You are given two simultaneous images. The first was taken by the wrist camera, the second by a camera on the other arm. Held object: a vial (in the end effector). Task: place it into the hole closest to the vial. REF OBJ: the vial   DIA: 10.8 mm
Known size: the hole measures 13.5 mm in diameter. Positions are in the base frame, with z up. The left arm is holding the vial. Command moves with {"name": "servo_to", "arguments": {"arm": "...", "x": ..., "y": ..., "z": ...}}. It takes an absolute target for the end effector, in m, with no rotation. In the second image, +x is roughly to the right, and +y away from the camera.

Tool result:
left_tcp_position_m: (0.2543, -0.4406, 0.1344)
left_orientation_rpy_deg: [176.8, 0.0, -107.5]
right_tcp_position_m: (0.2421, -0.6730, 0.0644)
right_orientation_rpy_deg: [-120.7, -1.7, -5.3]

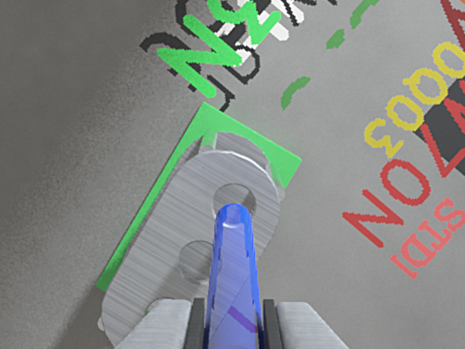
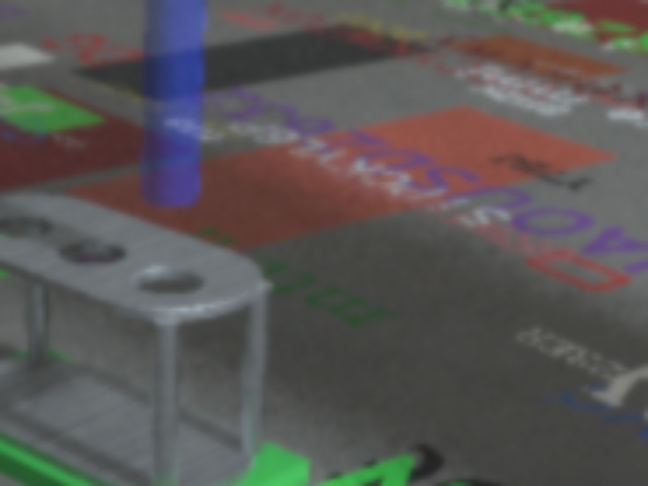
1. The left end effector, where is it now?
(0.2543, -0.4406, 0.1344)
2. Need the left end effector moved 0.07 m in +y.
{"name": "servo_to", "arguments": {"arm": "left", "x": 0.2543, "y": -0.3706, "z": 0.1344}}
